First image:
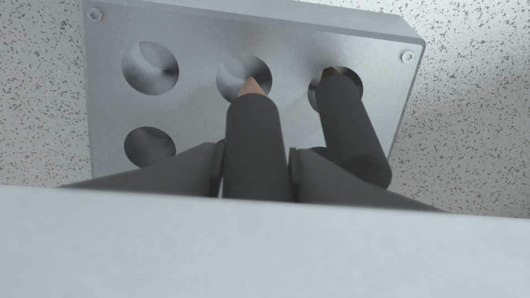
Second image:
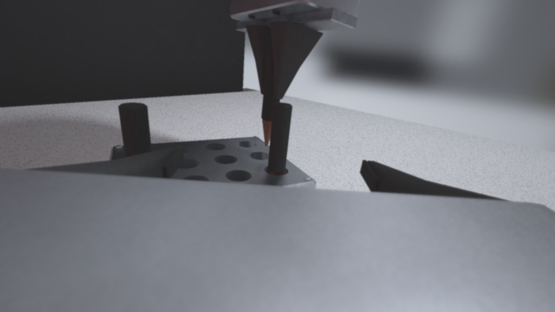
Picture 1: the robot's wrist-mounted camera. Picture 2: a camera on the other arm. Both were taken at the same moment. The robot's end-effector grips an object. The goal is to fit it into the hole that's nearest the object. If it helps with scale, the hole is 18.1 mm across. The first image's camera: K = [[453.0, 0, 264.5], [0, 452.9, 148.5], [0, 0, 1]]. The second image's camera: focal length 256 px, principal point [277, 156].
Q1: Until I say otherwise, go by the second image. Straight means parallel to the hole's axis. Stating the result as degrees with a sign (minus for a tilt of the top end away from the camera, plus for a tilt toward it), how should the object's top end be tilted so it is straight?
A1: -2°
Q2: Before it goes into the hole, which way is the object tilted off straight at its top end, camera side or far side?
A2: Camera side
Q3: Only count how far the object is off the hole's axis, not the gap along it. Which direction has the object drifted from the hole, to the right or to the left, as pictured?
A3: It has drifted to the right.
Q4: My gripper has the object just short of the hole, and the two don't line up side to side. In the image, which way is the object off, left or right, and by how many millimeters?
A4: Right, 5 mm
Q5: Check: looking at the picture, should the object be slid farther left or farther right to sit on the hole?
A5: Farther left
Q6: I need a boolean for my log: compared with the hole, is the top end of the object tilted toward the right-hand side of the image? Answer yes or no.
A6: yes
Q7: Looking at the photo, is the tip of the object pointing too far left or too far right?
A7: It's pointing too far left.
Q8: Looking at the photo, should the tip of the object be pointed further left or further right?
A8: It should be pointed further right.
